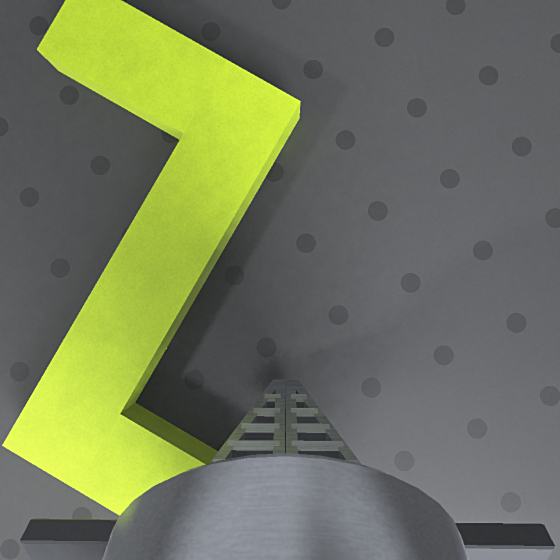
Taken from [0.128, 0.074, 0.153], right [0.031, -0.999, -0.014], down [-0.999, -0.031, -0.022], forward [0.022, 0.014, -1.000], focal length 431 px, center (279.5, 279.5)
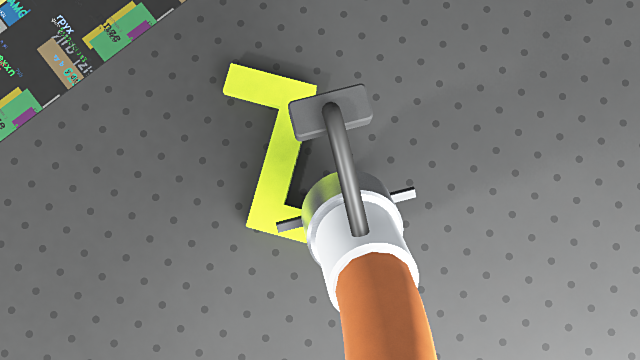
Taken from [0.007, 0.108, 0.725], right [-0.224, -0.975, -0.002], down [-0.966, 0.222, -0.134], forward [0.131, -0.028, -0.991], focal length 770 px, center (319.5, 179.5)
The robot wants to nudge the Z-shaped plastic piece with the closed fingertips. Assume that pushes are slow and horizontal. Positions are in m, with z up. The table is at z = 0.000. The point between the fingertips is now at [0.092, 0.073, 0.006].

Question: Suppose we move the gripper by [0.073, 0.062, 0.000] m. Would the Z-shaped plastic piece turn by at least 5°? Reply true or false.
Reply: true

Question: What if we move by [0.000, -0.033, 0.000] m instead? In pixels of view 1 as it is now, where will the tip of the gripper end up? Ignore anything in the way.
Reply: [382, 399]
